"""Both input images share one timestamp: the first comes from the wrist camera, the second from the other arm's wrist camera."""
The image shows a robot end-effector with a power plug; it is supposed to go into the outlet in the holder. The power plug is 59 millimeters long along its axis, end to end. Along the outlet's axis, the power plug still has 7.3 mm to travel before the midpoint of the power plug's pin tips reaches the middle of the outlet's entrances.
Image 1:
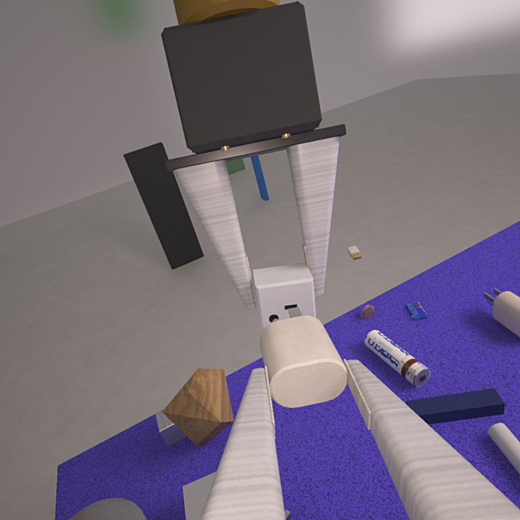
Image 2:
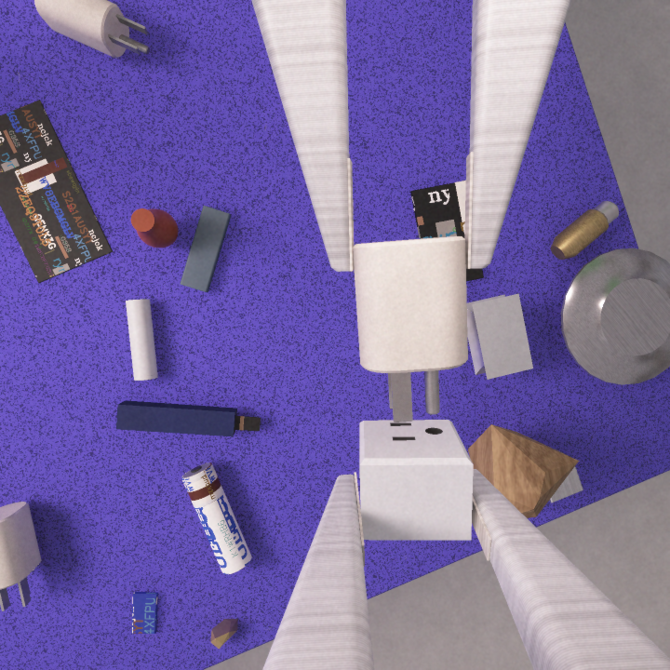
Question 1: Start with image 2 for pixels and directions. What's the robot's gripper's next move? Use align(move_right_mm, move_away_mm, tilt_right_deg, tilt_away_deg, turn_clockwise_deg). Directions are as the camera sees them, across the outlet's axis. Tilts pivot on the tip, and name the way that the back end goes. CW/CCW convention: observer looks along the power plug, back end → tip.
align(0.4, 2.4, 3, 0, 2)
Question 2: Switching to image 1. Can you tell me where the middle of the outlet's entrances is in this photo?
(283, 317)
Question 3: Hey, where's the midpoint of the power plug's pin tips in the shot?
(285, 319)
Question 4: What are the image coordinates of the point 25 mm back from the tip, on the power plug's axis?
(294, 343)
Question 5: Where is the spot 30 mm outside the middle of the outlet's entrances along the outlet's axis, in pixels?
(290, 345)
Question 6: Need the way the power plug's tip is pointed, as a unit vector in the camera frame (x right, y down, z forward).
[-0.12, -0.34, 0.93]
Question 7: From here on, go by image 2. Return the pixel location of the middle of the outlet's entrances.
(416, 431)
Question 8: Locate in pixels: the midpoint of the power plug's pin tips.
(415, 413)
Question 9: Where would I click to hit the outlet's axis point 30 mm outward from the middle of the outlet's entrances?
(417, 347)
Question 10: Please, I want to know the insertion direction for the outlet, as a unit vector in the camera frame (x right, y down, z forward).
[0.03, 0.98, 0.20]
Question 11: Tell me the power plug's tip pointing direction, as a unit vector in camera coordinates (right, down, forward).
[0.07, 0.98, 0.19]
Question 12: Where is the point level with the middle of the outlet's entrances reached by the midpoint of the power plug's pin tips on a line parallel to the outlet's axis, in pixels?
(415, 433)
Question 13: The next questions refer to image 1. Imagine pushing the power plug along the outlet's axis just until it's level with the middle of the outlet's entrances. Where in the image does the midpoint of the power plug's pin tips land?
(284, 313)
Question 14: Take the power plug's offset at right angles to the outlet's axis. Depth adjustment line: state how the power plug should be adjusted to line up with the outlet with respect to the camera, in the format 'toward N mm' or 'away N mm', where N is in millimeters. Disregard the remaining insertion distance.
away 2.2 mm
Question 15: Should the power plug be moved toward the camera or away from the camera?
away from the camera
